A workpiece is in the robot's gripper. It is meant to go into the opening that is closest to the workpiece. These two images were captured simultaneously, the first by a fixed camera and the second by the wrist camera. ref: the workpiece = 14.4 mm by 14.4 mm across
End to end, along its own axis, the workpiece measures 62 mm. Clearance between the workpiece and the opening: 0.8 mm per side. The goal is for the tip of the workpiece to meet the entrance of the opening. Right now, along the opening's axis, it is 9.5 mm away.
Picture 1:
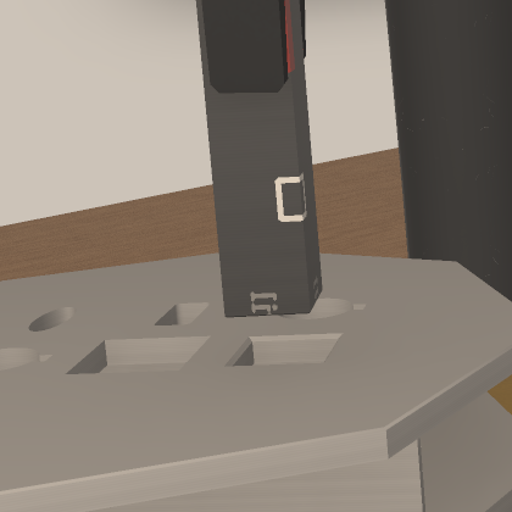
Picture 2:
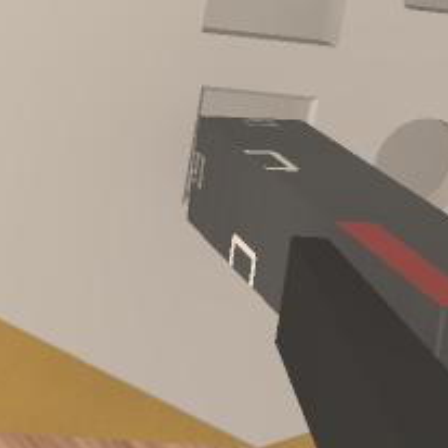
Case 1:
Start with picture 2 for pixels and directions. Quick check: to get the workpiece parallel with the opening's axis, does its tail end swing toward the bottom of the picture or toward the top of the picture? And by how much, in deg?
0°
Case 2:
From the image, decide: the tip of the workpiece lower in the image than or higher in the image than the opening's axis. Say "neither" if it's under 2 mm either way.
neither
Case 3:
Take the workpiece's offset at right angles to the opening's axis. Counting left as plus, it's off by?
4.7 mm
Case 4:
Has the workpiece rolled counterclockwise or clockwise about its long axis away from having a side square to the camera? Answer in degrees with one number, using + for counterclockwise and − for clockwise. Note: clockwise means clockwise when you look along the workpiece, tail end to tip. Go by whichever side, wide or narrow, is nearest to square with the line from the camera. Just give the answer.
+35
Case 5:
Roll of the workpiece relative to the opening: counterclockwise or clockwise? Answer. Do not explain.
Counterclockwise
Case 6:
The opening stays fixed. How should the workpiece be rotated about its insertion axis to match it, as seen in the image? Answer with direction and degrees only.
clockwise 3 degrees
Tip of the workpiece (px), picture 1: [275, 304]
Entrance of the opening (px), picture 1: [285, 349]
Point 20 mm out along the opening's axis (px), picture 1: [275, 238]
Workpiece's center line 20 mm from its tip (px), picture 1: [265, 189]
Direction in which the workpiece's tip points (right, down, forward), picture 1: [0.06, 0.99, 0.16]
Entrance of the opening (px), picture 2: [250, 151]
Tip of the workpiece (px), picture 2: [243, 169]
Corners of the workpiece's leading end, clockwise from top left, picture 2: [198, 115], [301, 119], [287, 222], [185, 218]
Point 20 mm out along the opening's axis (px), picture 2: [311, 197]
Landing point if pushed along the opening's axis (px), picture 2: [218, 148]
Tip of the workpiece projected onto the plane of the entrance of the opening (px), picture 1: [279, 357]
